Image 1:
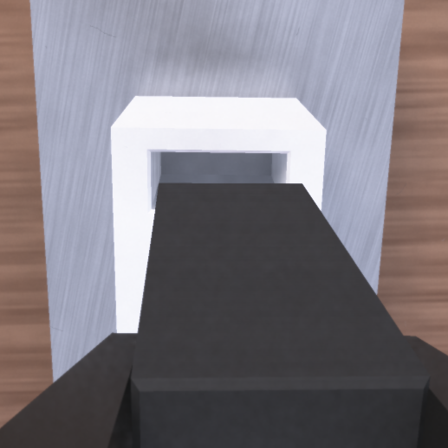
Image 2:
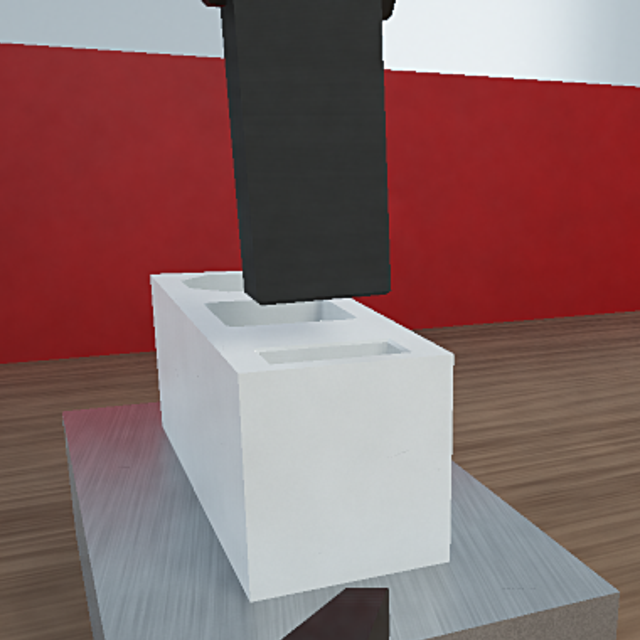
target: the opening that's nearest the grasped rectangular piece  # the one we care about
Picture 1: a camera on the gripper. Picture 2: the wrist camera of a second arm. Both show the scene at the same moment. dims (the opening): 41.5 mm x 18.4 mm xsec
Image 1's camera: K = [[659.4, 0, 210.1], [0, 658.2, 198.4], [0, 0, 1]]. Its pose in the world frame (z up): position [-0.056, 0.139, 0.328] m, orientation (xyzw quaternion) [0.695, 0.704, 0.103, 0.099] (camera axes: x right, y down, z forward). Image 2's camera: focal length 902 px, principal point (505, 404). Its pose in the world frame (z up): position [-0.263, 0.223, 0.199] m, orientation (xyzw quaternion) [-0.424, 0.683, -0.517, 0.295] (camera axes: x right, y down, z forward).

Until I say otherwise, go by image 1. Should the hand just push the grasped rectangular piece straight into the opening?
No. Shift the grasped rectangular piece 3 mm to the left and 4 mm toward the viewer. Then guide it straight in.
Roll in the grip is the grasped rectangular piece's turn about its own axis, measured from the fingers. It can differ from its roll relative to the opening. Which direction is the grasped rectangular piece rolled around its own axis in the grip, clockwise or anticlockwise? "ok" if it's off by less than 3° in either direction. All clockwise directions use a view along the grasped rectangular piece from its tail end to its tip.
ok
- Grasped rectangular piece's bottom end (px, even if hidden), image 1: (230, 210)
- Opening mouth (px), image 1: (218, 182)
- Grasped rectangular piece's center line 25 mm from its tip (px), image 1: (236, 241)
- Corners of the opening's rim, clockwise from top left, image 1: (150, 152), (287, 154), (285, 212), (151, 210)
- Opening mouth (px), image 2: (333, 350)
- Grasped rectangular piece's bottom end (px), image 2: (318, 295)
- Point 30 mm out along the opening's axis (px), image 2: (331, 251)
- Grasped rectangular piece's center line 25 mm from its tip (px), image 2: (313, 211)
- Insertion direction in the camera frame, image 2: [-0.03, 0.96, 0.29]
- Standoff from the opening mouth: 16 mm
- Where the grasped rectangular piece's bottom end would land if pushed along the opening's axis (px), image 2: (319, 348)
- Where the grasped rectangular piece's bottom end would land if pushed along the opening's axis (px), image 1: (228, 195)
